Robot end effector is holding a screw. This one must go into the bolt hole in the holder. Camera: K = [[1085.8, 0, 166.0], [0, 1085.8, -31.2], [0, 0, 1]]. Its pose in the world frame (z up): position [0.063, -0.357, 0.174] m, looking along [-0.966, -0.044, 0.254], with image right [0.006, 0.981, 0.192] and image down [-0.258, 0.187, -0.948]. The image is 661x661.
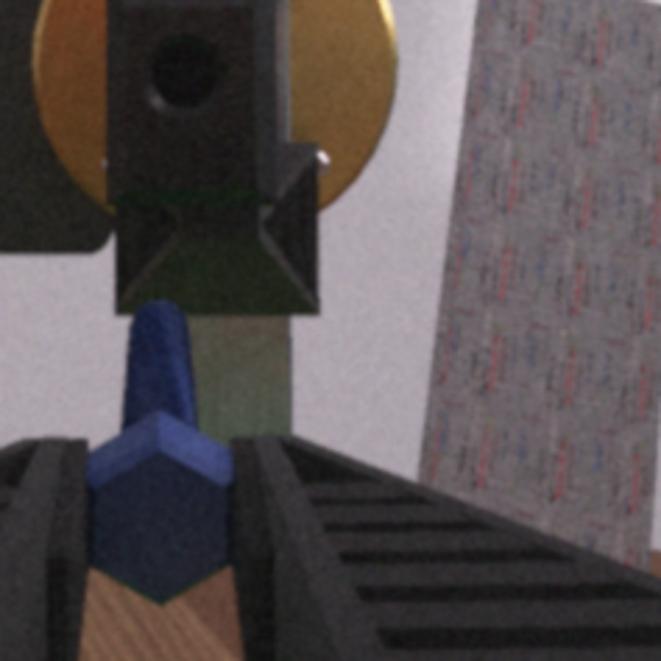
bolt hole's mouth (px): (184, 76)
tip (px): (158, 330)
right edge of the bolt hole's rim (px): (217, 76)
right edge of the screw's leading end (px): (188, 330)
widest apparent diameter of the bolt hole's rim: 66 px
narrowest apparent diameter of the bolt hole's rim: 65 px
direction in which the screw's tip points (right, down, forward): [-0.01, 0.01, 1.00]
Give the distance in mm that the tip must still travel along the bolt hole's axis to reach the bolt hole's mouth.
Can't tell exactly from nearly end-on: roughly 0 to 5 mm. A look from the side would settle it.
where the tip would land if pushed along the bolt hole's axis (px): (159, 329)
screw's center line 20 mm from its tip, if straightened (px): (147, 404)
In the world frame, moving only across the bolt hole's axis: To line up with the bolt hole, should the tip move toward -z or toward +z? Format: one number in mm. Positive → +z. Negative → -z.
23.9
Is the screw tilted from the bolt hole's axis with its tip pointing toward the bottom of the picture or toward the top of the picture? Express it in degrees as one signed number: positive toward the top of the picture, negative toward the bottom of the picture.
2
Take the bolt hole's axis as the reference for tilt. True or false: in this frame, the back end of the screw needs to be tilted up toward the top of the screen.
True
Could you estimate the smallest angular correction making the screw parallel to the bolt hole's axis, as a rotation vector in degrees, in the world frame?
[-1, -1, -3]
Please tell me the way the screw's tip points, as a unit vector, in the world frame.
[-0.97, -0.05, 0.25]
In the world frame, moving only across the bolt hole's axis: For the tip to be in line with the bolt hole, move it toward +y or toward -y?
-y
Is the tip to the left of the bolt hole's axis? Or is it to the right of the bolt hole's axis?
left
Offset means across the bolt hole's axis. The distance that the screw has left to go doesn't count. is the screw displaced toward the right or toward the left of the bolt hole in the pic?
toward the left
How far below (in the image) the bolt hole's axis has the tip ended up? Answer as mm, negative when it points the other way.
24.4
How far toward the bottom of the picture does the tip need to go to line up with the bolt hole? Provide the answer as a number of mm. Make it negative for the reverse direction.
-24.4
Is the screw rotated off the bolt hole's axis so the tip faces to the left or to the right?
left
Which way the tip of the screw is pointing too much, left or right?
It points too much to the left.
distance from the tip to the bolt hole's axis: 24.6 mm
